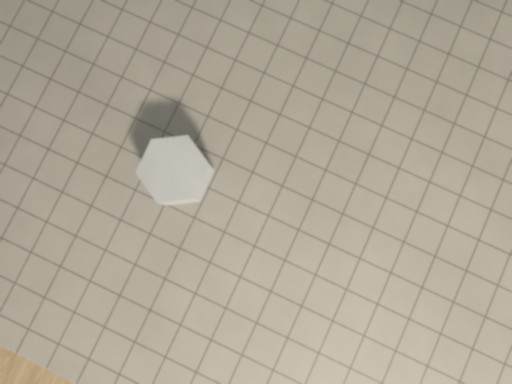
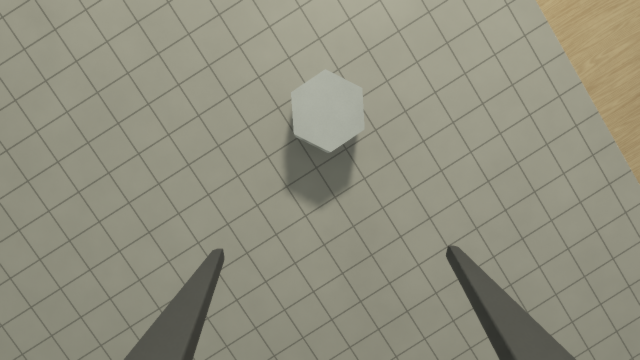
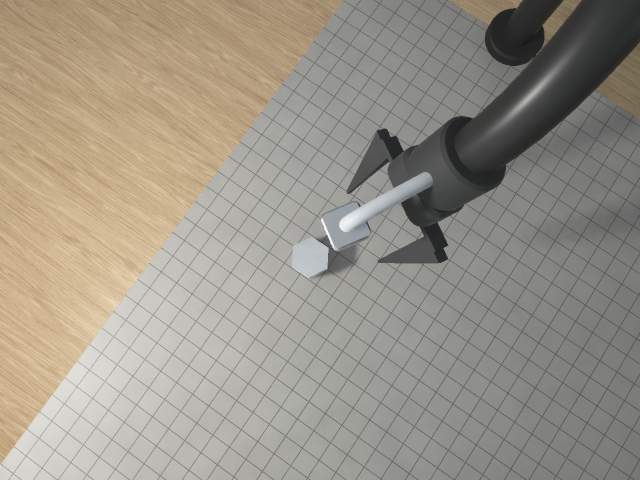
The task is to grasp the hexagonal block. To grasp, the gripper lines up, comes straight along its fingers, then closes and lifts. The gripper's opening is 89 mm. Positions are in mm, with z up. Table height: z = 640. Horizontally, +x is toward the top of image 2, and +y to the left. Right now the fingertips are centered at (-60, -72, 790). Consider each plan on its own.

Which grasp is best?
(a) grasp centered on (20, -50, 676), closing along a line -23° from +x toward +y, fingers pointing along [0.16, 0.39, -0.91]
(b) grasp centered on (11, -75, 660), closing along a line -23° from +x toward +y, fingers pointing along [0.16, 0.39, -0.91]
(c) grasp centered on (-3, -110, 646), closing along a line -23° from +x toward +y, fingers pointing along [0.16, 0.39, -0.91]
(b)

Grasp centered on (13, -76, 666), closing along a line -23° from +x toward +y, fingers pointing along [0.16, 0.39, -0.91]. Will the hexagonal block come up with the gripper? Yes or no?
Yes

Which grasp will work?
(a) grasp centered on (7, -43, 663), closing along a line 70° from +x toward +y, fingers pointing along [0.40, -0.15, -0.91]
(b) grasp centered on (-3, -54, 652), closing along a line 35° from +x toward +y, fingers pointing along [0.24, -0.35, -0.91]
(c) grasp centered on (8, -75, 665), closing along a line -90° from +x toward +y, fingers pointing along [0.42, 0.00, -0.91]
(c)

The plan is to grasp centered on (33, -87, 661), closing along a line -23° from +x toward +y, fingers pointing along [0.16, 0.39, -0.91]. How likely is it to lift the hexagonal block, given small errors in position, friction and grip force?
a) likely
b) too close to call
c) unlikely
c

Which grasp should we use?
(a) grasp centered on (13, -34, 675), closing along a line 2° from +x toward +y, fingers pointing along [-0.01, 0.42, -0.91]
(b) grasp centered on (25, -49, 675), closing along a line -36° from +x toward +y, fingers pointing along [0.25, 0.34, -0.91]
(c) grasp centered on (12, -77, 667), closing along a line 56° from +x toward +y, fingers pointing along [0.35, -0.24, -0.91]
(c)

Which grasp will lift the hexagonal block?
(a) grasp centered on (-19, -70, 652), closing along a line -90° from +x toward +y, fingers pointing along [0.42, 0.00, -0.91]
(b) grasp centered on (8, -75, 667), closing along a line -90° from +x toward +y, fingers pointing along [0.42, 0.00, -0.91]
(b)

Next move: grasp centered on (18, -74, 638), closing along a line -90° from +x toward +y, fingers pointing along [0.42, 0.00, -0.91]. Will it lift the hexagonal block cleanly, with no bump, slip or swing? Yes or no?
No

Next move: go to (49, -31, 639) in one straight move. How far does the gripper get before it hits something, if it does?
About 144 mm

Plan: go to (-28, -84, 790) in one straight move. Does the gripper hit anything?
No
